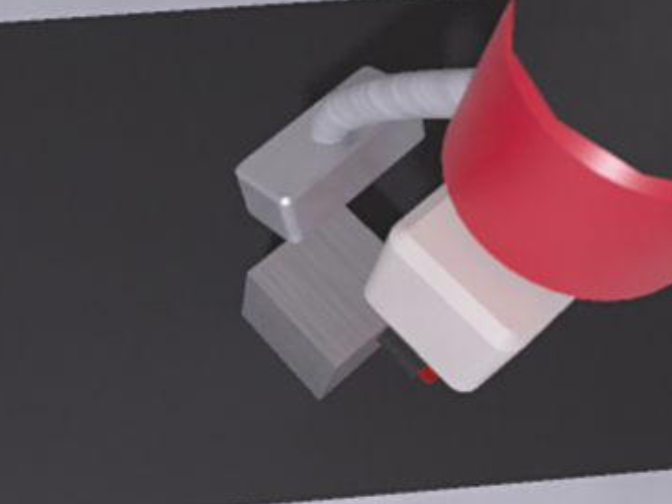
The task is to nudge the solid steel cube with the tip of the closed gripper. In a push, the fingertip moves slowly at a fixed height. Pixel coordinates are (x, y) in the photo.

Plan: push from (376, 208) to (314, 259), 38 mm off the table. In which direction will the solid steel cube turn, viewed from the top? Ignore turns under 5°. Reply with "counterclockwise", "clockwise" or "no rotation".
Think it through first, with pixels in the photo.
In the photo, it goes mostly left.
The center of mass is at (328, 301). Projected to the push's height, it's at (332, 293).
The push's line passes above the center of mass.
Pushing left, above the center of mass, turns it counterclockwise.
Answer: counterclockwise
